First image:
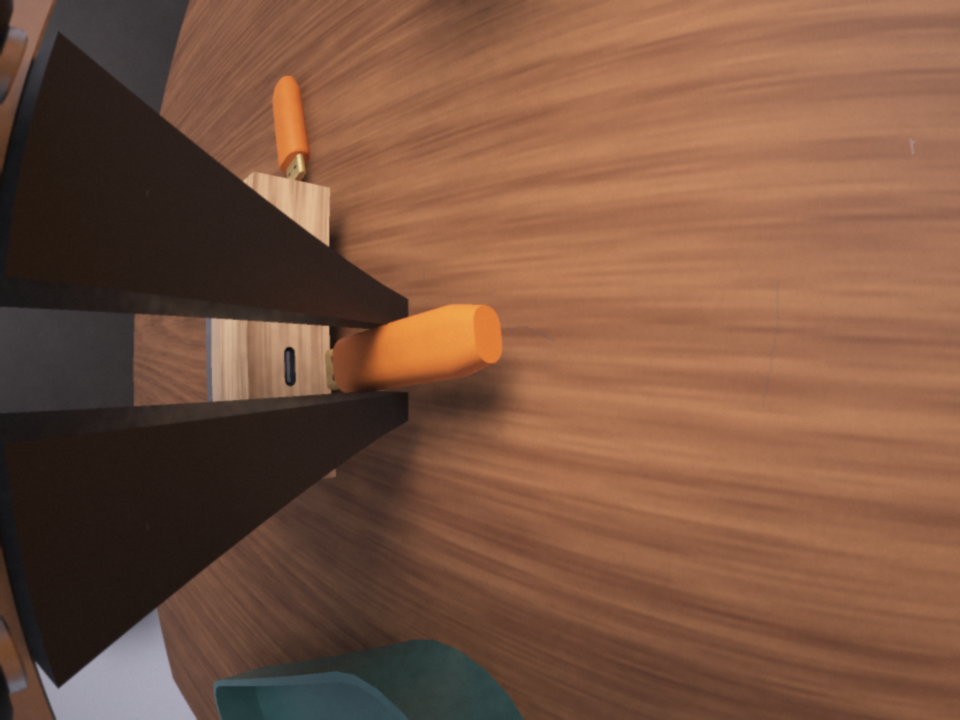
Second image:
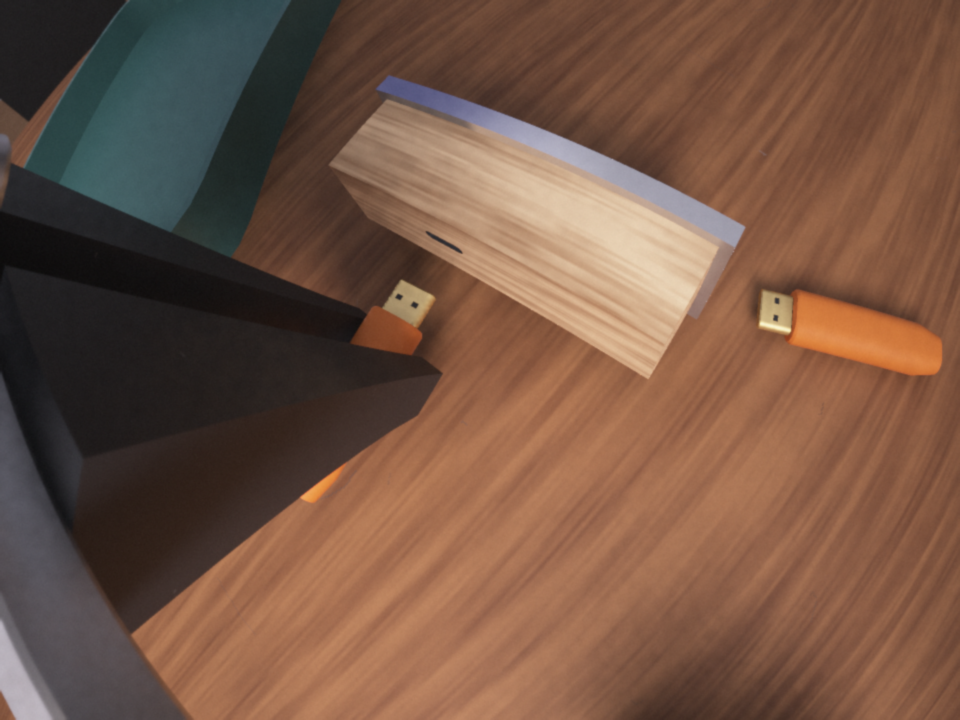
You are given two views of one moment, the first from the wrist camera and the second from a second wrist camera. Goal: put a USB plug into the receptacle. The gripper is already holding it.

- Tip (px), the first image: [330, 370]
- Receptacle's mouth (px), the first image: [289, 366]
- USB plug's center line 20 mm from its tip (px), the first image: [388, 356]
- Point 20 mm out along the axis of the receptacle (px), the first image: [338, 360]
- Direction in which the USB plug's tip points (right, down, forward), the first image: [-0.73, 0.13, 0.67]
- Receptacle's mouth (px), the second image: [443, 242]
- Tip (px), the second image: [418, 288]
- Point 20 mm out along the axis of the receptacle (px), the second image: [377, 332]
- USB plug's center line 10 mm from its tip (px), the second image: [389, 333]
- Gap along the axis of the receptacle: 8.7 mm
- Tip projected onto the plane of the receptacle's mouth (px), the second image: [445, 252]
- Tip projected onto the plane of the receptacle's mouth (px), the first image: [310, 371]
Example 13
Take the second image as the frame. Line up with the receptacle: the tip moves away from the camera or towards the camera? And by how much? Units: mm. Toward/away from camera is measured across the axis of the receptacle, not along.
4.9 mm towards
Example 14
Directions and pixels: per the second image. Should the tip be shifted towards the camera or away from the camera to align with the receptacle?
Towards
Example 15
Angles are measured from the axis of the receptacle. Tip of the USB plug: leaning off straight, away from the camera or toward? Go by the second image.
Away
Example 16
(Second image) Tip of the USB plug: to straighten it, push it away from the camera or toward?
Toward
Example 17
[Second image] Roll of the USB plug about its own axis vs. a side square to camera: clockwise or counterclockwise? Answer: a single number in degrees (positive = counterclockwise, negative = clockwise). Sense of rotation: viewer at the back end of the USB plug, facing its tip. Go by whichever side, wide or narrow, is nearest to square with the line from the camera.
+28
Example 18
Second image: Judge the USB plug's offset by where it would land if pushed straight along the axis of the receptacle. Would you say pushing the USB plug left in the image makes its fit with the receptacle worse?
No
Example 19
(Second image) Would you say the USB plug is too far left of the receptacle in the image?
No
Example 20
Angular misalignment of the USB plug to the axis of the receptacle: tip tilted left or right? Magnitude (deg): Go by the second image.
4° left
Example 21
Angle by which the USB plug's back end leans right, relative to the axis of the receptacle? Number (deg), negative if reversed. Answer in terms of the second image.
+4
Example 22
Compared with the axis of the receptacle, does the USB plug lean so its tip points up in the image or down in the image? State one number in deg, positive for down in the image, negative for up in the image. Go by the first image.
+4
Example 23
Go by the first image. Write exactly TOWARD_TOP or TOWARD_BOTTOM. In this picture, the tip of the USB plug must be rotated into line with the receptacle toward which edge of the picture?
TOWARD_TOP
